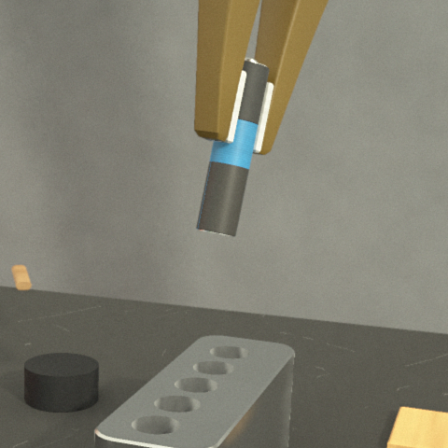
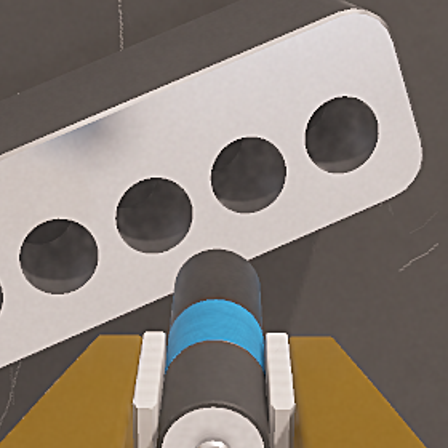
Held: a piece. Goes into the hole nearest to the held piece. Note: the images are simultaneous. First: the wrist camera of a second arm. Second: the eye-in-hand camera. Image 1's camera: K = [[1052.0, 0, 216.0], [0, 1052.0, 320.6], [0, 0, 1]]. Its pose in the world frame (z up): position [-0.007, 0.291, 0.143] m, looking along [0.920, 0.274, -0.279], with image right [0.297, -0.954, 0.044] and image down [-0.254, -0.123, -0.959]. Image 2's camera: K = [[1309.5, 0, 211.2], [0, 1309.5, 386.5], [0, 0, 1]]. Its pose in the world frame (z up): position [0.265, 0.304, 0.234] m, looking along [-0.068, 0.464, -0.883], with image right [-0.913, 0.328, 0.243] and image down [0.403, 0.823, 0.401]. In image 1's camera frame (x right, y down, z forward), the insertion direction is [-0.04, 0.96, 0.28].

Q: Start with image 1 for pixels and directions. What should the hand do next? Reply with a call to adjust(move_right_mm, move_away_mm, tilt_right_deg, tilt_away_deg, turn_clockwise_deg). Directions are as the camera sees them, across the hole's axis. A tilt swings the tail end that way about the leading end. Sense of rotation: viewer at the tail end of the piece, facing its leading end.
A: adjust(-3.3, 1.3, -9, -12, 0)
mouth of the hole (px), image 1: [196, 384]
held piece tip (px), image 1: [215, 233]
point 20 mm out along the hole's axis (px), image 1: [199, 314]
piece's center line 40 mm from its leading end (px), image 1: [246, 79]
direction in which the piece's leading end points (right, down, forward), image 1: [-0.20, 0.98, 0.07]
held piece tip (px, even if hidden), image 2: [217, 288]
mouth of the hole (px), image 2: [154, 216]
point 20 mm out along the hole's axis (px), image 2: [184, 257]
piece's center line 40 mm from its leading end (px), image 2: [213, 434]
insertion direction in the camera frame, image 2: [-0.24, -0.40, 0.88]
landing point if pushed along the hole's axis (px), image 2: [147, 194]
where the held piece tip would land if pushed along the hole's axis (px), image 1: [208, 387]
